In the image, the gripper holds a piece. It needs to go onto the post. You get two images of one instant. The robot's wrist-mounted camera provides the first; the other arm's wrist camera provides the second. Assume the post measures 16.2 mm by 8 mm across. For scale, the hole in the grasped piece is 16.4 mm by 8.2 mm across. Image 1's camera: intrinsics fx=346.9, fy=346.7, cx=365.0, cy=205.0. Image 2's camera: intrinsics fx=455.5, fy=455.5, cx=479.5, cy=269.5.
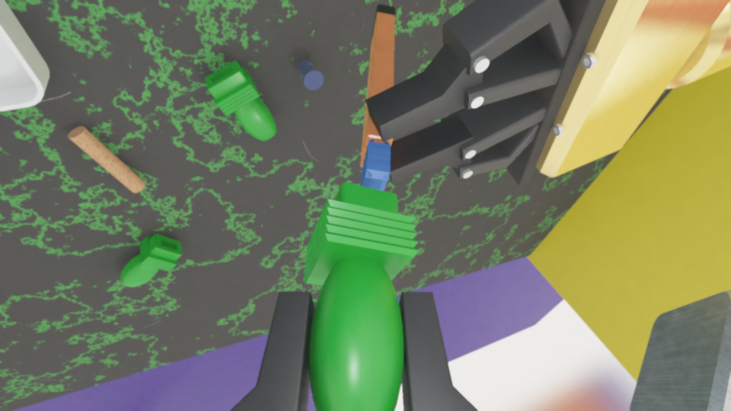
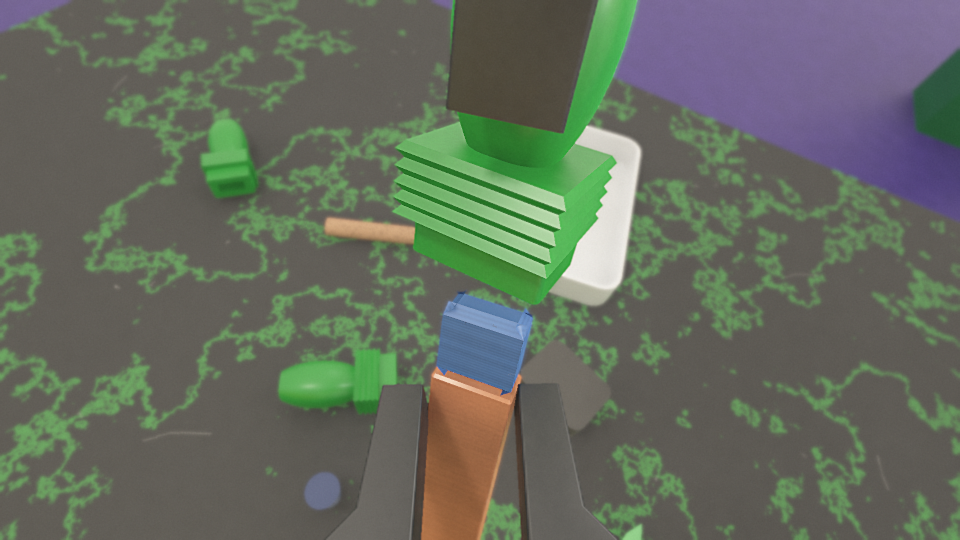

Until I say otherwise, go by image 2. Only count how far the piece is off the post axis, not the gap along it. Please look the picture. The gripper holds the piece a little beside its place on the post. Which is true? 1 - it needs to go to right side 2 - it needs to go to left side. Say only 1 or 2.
1

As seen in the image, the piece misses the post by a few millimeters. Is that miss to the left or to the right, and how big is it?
To the left, 1 mm

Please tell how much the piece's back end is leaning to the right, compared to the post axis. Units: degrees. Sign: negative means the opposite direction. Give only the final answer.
1

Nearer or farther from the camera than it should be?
farther

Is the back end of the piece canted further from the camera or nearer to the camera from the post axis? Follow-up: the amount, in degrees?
Nearer, 4°

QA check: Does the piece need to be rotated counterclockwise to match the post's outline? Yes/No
Yes

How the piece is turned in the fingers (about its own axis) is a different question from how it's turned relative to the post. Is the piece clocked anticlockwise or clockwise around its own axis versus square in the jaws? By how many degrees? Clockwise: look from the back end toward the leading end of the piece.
Clockwise, 19°
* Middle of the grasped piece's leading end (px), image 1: (357, 211)
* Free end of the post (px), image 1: (373, 190)
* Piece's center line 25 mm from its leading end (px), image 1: (356, 280)
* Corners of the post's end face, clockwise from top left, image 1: (366, 173), (389, 177), (379, 205), (359, 202)
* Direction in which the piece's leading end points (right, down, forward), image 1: [0.00, -0.79, 0.61]
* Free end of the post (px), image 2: (490, 307)
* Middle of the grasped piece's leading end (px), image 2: (493, 257)
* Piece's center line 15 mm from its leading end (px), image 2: (507, 185)
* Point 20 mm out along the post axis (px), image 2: (508, 212)
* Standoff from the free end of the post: 8 mm
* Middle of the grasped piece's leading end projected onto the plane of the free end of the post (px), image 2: (487, 292)
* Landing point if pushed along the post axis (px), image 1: (359, 192)
